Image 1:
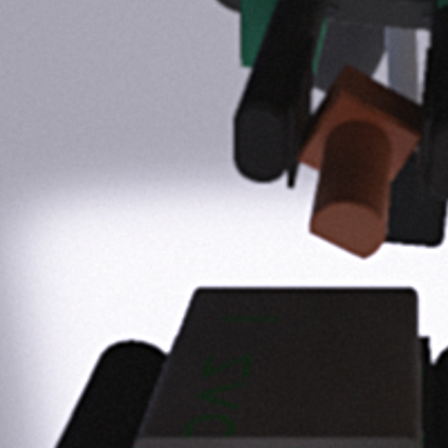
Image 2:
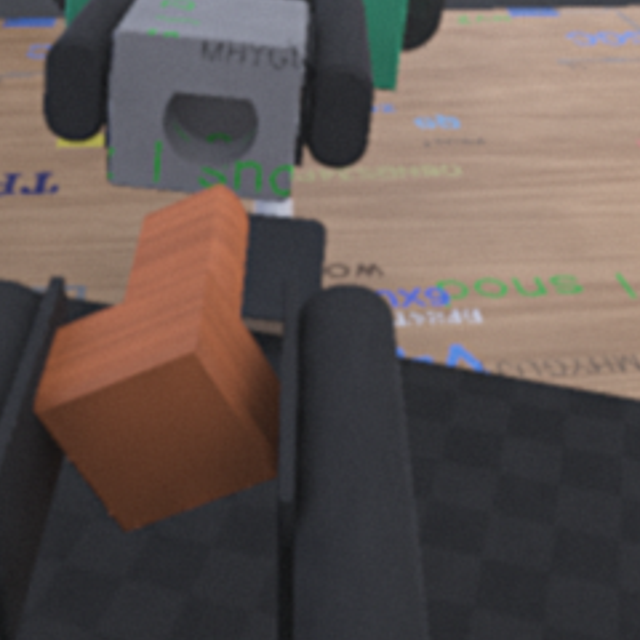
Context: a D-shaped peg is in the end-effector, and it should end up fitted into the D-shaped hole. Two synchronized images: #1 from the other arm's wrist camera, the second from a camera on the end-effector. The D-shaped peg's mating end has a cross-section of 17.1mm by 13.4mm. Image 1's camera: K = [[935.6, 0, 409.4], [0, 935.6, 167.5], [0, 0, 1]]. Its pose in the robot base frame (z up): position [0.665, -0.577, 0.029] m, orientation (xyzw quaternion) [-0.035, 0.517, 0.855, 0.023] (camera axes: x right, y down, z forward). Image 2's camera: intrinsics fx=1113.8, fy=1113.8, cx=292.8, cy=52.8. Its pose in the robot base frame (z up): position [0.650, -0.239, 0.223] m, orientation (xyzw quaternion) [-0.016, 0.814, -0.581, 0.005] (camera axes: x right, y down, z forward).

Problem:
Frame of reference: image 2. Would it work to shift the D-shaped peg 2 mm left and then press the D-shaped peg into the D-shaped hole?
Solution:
No. Swing the D-shaped peg's tail end 3 degrees left and 7 degrees to the near side, pivoting on its leading end. Roll it 32 degrees clockwise, as seen from its tail end. Then make that move, and slide it straight in.
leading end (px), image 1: [346, 234]
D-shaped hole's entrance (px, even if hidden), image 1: [318, 360]
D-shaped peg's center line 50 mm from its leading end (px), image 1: [362, 118]
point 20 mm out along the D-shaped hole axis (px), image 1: [327, 296]
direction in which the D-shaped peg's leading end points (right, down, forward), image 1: [-0.03, 0.55, -0.84]
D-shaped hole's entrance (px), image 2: [210, 123]
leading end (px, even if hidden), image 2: [196, 220]
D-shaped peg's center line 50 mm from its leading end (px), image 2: [158, 443]
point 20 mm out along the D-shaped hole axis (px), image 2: [199, 162]
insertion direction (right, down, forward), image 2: [0.03, -0.29, 0.96]
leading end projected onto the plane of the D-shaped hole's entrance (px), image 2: [221, 125]
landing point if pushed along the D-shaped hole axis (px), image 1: [331, 360]
